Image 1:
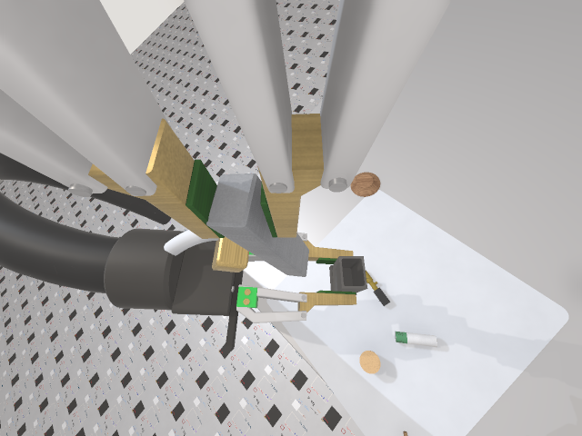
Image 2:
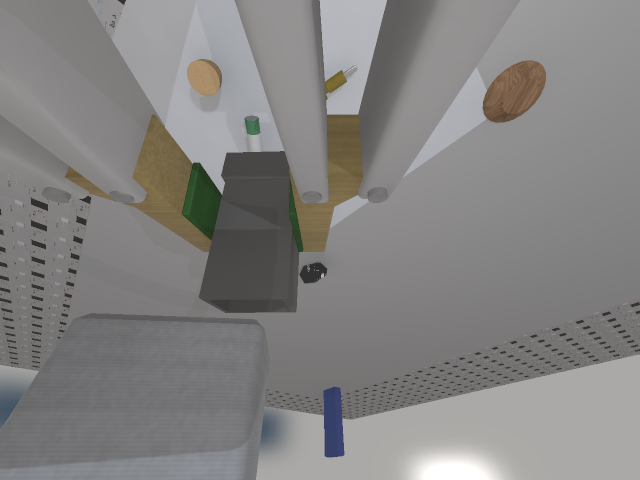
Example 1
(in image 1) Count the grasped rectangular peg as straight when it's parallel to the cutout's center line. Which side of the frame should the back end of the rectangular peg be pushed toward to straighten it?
Right
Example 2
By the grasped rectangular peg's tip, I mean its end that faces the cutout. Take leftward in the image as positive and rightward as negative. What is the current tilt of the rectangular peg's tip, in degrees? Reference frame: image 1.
-13°
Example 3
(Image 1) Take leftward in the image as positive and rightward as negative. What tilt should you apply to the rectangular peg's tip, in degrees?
13°
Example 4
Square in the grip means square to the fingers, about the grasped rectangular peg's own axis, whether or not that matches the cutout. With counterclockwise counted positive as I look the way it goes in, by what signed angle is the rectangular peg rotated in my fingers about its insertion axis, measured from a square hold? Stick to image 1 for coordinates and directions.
-8°
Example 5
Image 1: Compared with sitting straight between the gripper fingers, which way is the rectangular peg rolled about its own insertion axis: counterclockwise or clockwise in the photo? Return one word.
clockwise
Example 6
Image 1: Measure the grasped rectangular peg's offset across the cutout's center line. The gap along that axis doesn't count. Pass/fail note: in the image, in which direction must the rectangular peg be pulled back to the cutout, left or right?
Right
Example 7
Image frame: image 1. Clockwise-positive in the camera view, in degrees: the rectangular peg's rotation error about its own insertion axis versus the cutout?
8°
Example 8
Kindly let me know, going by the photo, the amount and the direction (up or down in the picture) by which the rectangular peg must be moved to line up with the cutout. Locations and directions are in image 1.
Down, 5.8 mm
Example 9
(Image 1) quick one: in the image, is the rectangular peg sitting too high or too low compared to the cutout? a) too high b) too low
a
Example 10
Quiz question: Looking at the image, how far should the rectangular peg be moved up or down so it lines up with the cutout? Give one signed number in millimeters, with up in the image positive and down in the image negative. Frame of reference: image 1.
-5.8 mm
